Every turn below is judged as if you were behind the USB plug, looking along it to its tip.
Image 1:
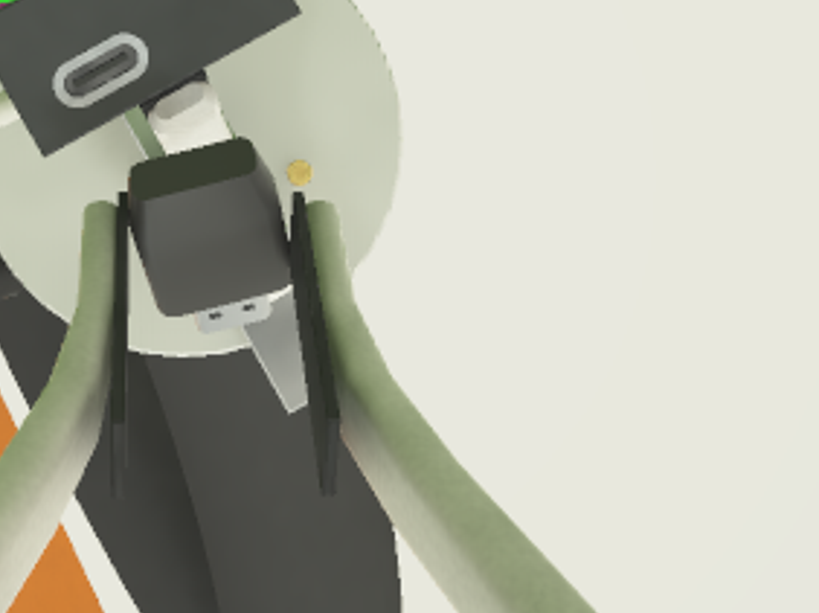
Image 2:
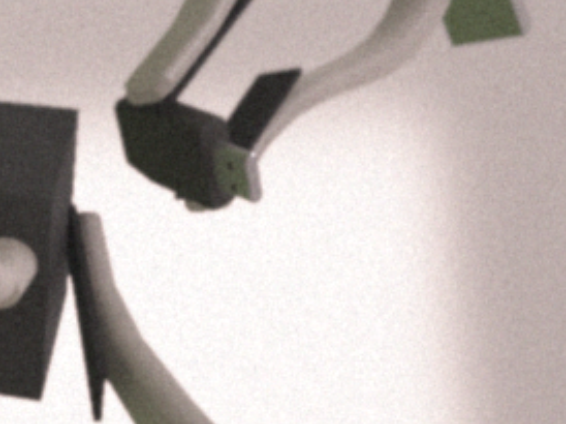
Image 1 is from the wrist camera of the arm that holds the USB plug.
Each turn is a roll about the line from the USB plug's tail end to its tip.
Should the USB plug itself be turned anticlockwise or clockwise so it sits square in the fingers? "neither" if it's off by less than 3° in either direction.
Clockwise
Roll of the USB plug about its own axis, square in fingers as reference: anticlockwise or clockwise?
Anticlockwise
